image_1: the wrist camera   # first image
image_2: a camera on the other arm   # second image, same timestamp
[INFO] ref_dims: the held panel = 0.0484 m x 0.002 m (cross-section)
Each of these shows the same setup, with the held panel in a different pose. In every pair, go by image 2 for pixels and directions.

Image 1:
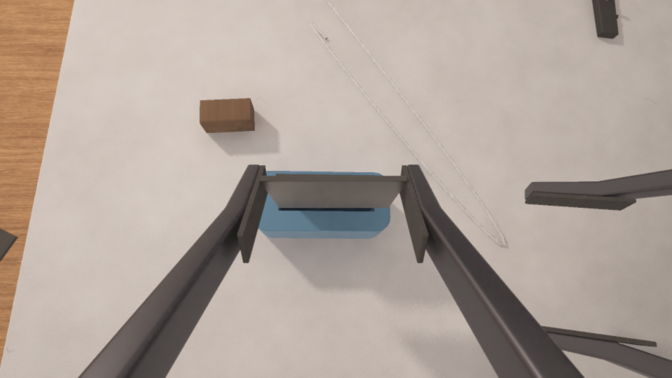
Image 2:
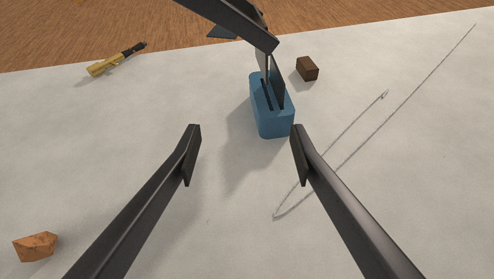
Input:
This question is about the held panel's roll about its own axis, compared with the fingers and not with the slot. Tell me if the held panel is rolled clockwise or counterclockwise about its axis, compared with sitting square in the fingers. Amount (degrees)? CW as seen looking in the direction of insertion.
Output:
0 degrees

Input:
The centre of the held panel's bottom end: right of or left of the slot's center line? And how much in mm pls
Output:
left, 4.7 mm

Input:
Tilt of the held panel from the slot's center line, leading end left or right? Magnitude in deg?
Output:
right, 1 degree

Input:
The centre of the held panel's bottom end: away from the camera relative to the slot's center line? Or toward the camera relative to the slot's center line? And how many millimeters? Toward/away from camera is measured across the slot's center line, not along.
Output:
toward, 3.5 mm

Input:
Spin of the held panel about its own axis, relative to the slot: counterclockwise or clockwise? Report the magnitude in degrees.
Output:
0 degrees
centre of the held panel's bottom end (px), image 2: (261, 69)
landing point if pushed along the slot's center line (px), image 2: (261, 95)
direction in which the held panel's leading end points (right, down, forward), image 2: [0.08, 0.69, 0.72]
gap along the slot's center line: 27.8 mm

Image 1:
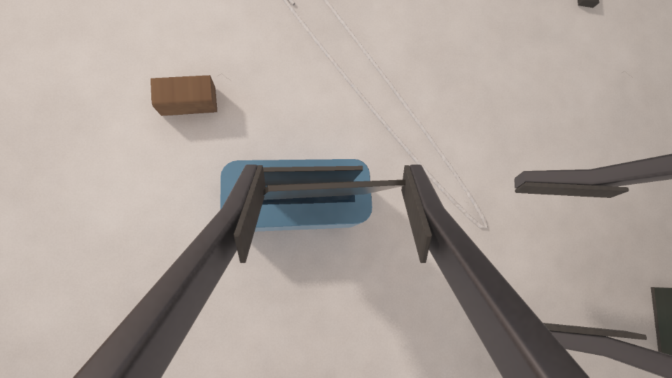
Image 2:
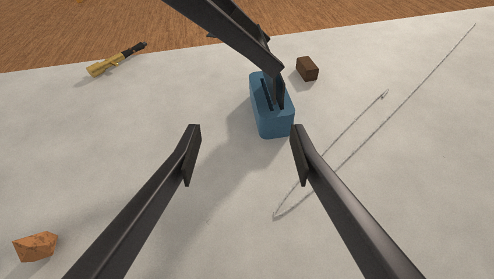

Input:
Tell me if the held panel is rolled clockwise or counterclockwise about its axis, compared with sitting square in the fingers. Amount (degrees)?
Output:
counterclockwise, 4 degrees

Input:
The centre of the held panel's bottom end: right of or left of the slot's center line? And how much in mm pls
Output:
right, 1.0 mm

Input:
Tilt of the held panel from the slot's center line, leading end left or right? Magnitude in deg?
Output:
right, 3 degrees

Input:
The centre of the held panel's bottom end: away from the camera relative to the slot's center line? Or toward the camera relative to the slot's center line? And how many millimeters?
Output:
toward, 3.9 mm

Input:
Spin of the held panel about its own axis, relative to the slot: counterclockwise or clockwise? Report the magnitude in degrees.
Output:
counterclockwise, 2 degrees
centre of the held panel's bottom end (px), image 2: (267, 84)
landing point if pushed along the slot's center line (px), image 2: (267, 96)
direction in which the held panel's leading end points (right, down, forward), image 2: [0.12, 0.52, 0.85]
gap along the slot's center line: 12.7 mm

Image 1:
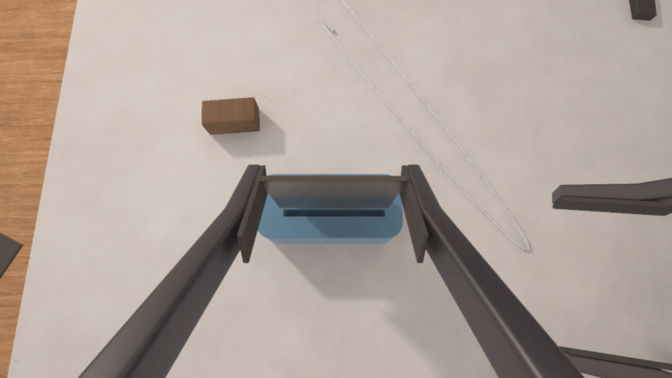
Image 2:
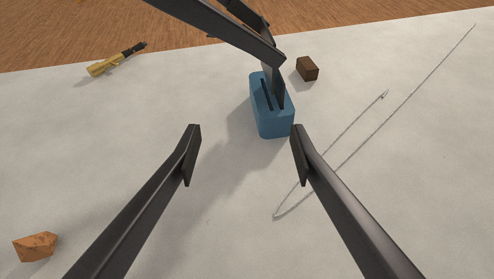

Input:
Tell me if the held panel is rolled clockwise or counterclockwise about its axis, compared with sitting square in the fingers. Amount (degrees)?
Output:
0 degrees

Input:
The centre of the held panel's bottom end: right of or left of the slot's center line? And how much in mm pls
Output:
0.0 mm

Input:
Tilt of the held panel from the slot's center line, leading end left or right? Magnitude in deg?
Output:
0 degrees

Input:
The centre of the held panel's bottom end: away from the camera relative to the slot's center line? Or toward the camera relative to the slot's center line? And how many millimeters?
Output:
0.0 mm

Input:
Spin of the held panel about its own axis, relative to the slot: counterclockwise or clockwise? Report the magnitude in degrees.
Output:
0 degrees
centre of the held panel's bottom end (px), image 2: (266, 78)
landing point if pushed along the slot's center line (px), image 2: (266, 93)
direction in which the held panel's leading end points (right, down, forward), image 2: [0.06, 0.65, 0.76]
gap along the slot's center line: 17.0 mm

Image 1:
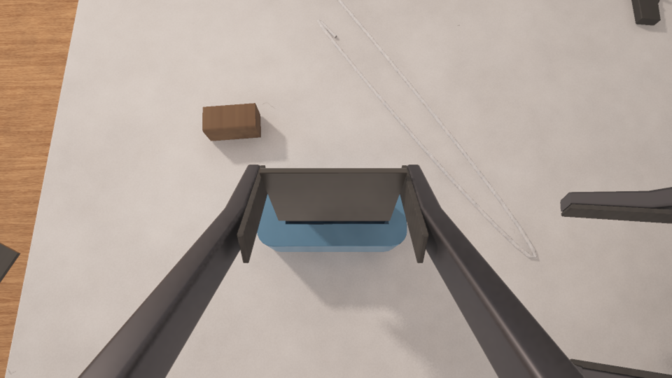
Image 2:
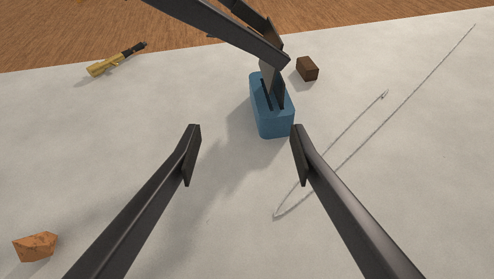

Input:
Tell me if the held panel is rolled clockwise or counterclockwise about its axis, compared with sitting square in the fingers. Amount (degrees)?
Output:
0 degrees

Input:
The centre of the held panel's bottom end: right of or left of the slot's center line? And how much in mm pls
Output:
left, 2.4 mm

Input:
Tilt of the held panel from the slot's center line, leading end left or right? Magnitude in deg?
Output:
left, 11 degrees

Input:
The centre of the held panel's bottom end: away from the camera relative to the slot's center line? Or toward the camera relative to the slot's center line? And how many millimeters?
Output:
away, 0.9 mm

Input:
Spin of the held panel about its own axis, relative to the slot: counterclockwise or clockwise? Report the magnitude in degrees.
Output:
0 degrees
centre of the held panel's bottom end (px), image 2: (264, 78)
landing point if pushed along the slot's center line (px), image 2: (263, 92)
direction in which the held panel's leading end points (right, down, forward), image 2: [-0.13, 0.67, 0.73]
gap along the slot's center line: 16.1 mm

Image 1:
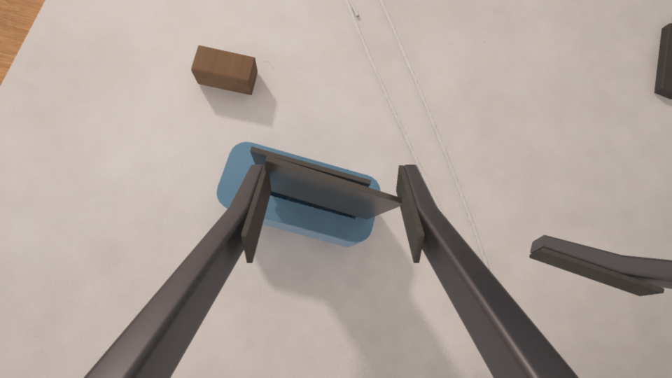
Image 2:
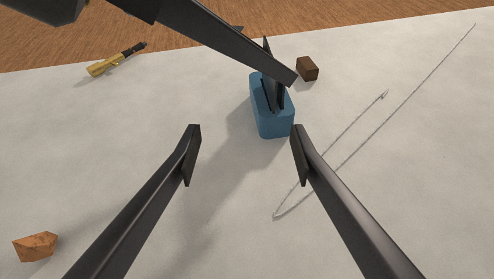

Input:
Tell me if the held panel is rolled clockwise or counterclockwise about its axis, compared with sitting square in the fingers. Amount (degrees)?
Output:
clockwise, 15 degrees

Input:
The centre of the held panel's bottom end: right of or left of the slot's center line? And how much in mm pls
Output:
right, 1.3 mm

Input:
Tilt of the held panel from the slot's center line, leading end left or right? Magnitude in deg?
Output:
left, 2 degrees

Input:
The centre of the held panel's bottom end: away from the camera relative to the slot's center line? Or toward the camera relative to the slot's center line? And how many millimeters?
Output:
toward, 5.7 mm

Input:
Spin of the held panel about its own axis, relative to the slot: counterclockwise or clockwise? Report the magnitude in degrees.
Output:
0 degrees
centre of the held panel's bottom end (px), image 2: (267, 94)
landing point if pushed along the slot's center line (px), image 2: (267, 97)
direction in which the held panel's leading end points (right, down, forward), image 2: [0.03, 0.56, 0.83]
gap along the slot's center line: 3.4 mm

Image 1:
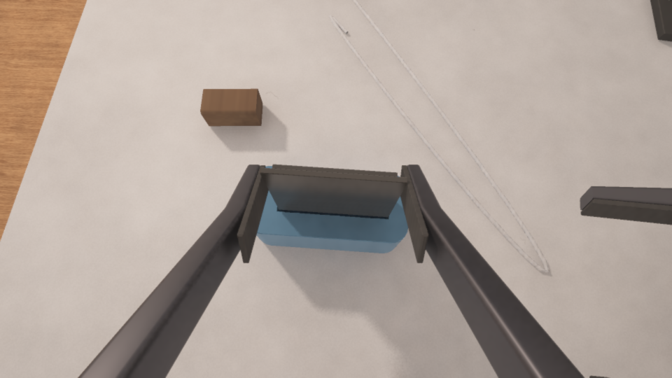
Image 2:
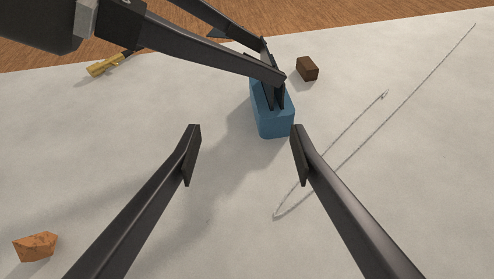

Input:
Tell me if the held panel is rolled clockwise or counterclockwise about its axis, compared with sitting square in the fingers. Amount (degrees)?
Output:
clockwise, 4 degrees

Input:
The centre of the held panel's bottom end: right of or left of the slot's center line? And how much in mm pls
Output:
left, 0.2 mm

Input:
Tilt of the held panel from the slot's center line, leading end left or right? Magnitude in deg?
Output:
0 degrees

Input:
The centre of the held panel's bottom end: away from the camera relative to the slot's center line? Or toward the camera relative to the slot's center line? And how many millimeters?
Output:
toward, 0.3 mm

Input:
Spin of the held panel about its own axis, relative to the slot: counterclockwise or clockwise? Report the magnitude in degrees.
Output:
0 degrees
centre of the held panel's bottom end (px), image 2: (266, 92)
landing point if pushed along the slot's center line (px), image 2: (266, 93)
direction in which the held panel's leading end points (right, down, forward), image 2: [0.06, 0.65, 0.76]
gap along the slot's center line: 1.1 mm
